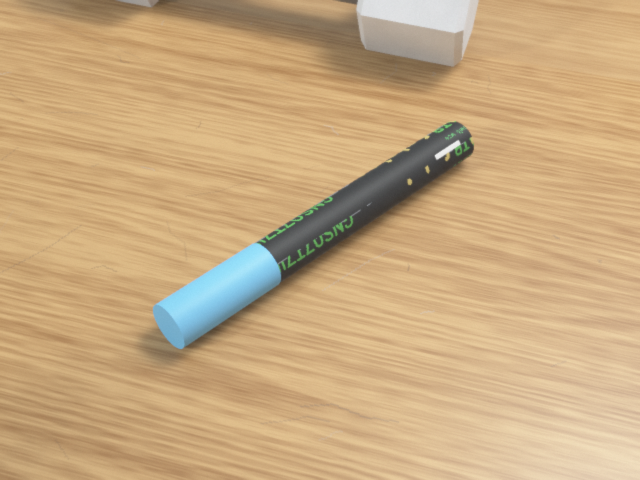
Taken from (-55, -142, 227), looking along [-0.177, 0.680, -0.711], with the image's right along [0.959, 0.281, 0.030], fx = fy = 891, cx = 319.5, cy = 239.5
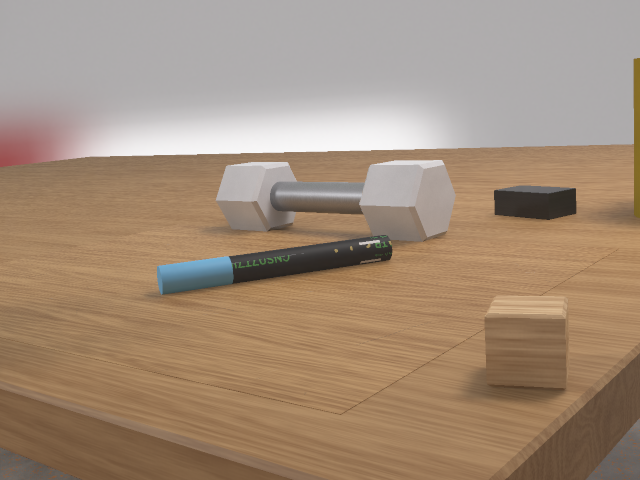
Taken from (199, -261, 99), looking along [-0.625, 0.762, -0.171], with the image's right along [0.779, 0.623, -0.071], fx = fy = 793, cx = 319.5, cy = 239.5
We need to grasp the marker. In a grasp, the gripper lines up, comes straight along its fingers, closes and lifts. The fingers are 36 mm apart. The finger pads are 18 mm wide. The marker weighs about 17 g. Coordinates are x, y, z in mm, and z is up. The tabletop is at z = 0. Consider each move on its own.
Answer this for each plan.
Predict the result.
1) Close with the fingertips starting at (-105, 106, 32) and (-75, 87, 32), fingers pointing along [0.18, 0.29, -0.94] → The fingers miss it, and close on air.
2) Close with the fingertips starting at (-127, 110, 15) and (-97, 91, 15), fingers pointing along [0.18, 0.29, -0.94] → A finger hits the marker on the way in.
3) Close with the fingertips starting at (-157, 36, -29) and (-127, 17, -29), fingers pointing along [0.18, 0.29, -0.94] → A finger hits the table on the way in.
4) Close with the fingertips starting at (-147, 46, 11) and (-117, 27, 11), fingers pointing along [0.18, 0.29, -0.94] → It's held firmly, and lifts cleanly.
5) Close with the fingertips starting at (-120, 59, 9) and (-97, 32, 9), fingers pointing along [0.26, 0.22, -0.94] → A finger hits the marker on the way in.
